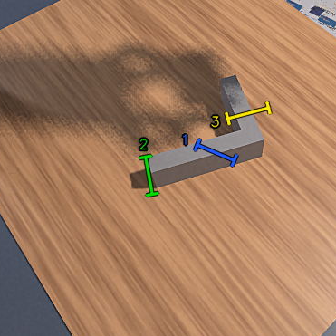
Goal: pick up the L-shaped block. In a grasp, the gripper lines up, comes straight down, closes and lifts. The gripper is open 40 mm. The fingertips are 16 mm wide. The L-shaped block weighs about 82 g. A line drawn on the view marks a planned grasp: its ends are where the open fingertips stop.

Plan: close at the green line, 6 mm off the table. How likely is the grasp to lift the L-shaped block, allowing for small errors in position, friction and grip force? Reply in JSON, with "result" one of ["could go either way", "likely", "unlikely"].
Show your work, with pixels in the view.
Open fingertips: (145, 157) and (152, 194)
Way in: clear.
The fingers overlap it by 27 mm from their tips.
Width at the pads: 15 mm
Once gripped, the pads press on it head-on.
Weight: about 82 g
Center of mass: (219, 138), 70 mm horizontally from the middle of where it's gripped
The pads can hold that.
Answer: {"result": "likely"}
